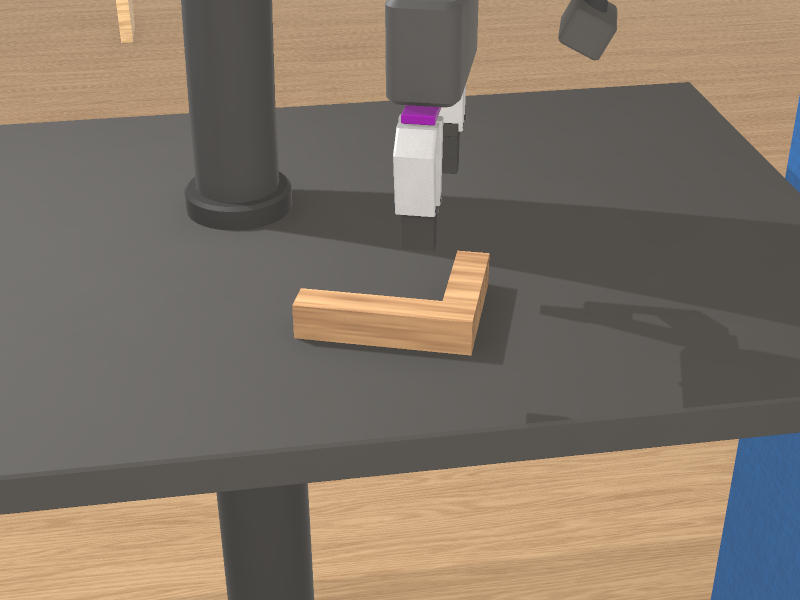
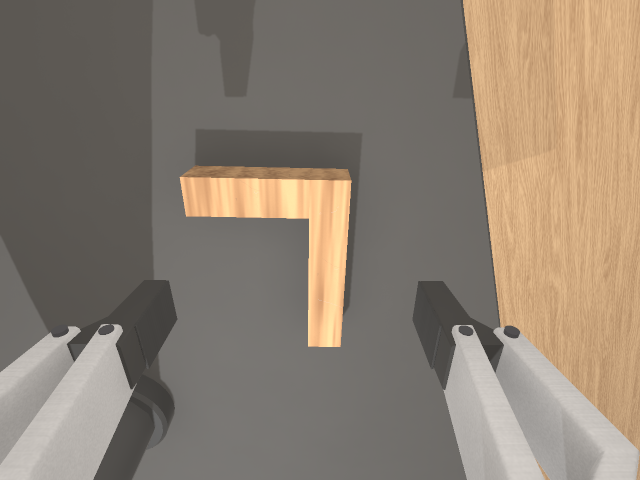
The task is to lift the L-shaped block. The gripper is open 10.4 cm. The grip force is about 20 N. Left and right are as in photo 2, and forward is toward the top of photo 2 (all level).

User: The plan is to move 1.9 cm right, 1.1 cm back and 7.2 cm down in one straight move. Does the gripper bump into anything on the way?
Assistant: No
